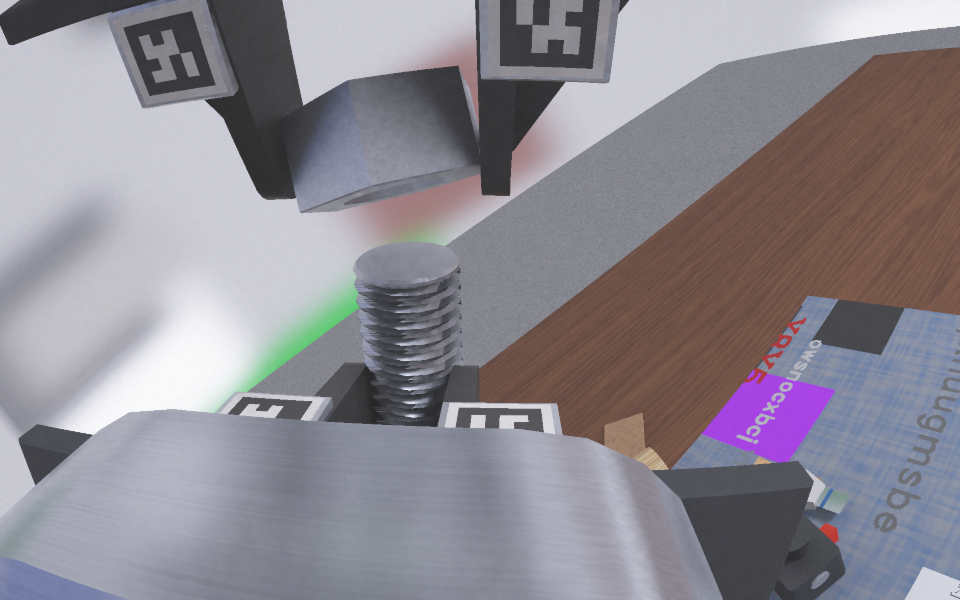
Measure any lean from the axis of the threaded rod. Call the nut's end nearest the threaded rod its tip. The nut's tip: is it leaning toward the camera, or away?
toward
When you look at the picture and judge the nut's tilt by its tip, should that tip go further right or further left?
The tip should go further left.
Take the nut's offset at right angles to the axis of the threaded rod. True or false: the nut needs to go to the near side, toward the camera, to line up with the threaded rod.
True
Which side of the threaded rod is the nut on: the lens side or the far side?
the far side
